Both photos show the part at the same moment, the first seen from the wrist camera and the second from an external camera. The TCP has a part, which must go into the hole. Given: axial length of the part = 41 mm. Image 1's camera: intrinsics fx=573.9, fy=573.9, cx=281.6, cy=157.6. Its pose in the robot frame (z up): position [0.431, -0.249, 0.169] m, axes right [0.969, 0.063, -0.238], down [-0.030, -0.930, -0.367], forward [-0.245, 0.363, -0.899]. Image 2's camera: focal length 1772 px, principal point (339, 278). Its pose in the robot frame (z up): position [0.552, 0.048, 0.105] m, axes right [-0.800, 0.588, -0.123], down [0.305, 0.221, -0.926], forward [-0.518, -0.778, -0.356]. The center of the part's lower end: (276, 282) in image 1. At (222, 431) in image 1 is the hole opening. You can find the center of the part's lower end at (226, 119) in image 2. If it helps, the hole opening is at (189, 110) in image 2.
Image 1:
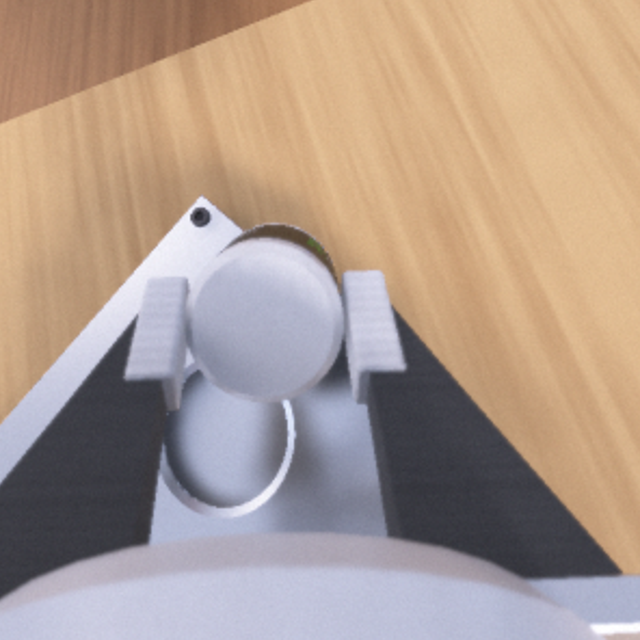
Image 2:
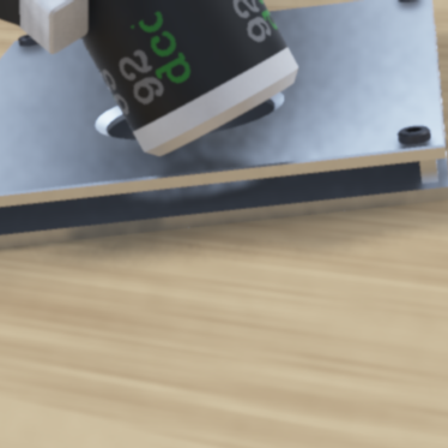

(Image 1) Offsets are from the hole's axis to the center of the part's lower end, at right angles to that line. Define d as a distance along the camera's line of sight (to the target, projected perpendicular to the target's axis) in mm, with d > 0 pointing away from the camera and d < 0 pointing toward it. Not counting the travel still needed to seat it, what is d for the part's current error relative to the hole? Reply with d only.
-9.4
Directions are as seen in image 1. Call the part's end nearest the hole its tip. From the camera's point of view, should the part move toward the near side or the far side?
Toward the far side.
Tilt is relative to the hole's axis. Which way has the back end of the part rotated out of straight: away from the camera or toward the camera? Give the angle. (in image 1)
Toward the camera, 14°
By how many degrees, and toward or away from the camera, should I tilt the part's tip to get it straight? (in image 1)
14 degrees, toward the camera.
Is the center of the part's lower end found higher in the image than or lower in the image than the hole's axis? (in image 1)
higher
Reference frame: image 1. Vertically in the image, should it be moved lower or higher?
Lower
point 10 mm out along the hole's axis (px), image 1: (208, 434)
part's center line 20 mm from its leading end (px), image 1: (270, 299)
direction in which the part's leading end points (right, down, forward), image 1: [0.06, 0.01, 1.00]
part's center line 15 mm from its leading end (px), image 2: (186, 46)
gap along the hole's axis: 8.0 mm
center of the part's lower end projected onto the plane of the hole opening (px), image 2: (232, 160)
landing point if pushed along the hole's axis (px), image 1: (283, 287)
